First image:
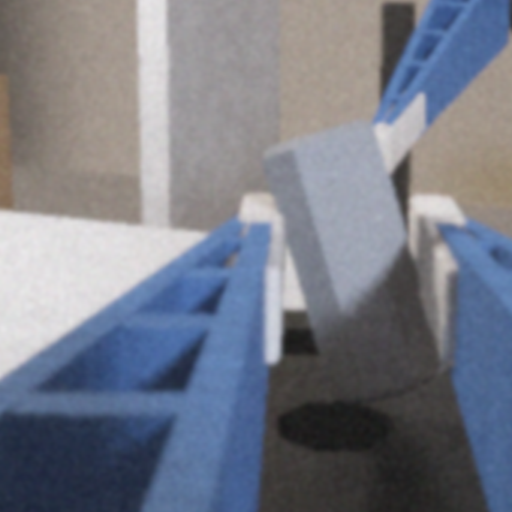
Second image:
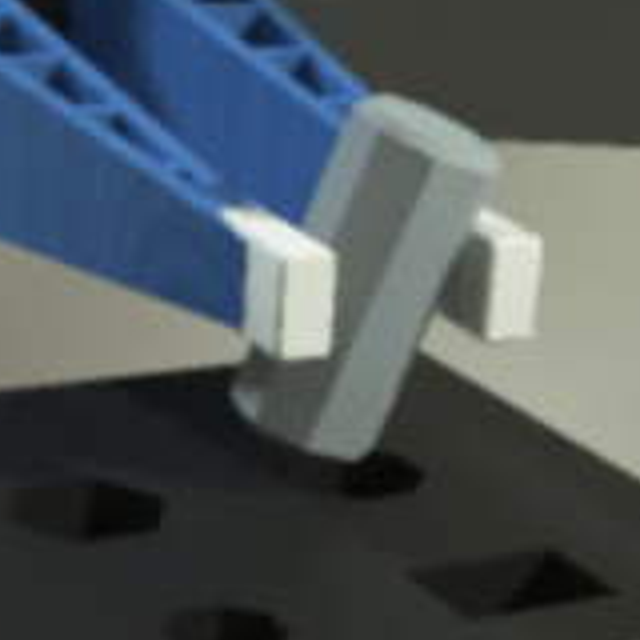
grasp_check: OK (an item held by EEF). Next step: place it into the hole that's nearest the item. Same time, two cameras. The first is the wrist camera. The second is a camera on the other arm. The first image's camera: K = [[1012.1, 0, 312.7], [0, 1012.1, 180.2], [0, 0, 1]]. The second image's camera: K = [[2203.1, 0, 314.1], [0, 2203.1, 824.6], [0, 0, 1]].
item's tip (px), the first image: [390, 385]
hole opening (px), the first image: [335, 425]
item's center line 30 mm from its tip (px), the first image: [323, 163]
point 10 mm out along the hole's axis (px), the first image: [336, 352]
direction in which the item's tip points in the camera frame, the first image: [0.29, 0.96, 0.03]
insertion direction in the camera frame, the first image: [-0.01, 0.98, 0.20]
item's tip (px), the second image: [297, 429]
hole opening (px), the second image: [352, 472]
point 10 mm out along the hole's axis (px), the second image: [359, 382]
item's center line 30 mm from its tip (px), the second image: [416, 163]
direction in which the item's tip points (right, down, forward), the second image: [-0.39, 0.79, 0.47]
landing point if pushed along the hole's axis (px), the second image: [294, 479]
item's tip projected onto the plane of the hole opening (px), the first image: [389, 424]
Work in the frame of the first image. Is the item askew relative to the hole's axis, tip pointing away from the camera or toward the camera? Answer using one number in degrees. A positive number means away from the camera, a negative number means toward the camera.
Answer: -8
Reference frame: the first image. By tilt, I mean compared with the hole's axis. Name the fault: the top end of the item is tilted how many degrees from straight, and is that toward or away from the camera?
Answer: 8 degrees away from the camera
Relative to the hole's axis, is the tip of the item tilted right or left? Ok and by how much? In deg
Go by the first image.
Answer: right, 18°
